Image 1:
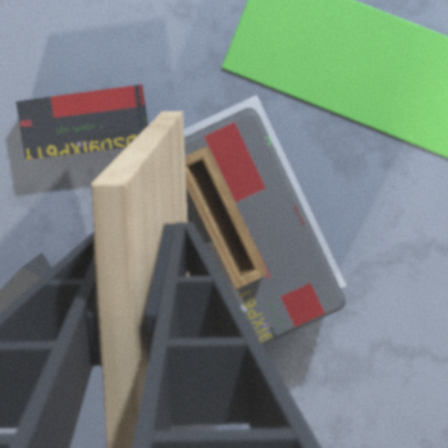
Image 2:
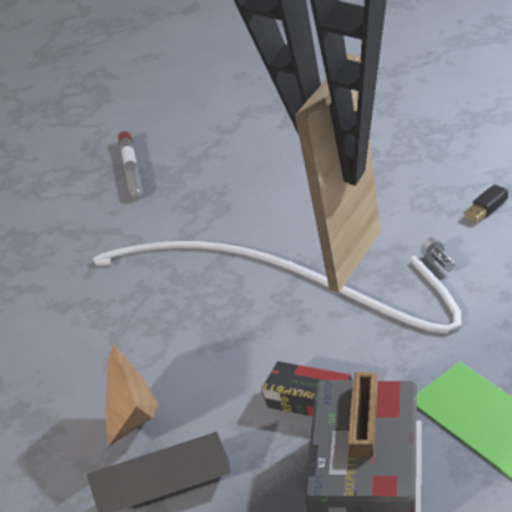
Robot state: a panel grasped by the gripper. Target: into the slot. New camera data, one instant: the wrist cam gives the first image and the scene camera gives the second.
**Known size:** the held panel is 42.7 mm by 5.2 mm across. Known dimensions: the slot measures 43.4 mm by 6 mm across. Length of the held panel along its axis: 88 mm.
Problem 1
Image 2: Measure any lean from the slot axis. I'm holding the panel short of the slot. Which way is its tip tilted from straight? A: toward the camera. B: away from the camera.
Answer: B

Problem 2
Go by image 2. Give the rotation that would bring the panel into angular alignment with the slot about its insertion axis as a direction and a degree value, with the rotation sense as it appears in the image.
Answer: anticlockwise 24 deg

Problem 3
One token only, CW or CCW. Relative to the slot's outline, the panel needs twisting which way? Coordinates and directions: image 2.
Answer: CCW

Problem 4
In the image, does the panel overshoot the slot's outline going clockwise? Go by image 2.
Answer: Yes.

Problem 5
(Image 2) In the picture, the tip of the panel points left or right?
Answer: right

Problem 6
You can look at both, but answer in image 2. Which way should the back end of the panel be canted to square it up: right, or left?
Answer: It should be canted right.

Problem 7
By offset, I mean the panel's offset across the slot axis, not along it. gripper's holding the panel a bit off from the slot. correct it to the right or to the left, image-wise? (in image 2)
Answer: to the left

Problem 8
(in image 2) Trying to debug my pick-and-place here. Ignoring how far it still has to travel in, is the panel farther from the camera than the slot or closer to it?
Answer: Farther

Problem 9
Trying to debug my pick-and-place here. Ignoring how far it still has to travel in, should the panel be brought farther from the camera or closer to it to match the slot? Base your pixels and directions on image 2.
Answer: Closer

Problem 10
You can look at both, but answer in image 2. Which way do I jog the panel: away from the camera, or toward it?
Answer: toward
